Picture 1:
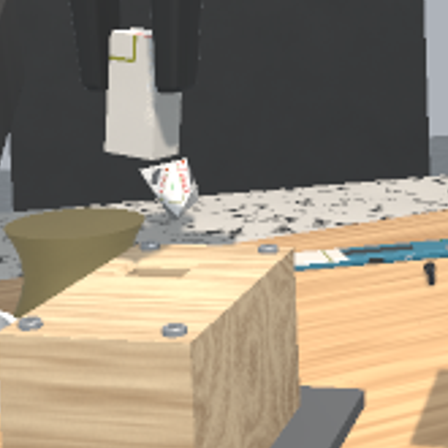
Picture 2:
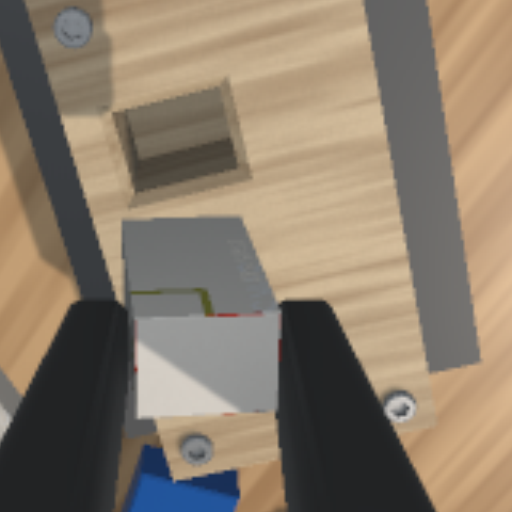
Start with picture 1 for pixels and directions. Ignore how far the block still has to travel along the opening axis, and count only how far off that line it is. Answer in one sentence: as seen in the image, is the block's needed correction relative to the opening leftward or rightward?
Its needed correction is rightward.
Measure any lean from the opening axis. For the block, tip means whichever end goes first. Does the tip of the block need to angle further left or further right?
Further right
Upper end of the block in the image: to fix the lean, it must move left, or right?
left
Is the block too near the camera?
Yes
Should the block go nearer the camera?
No
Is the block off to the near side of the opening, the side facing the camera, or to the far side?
near
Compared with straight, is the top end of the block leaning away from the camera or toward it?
Toward
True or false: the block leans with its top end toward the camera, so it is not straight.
True
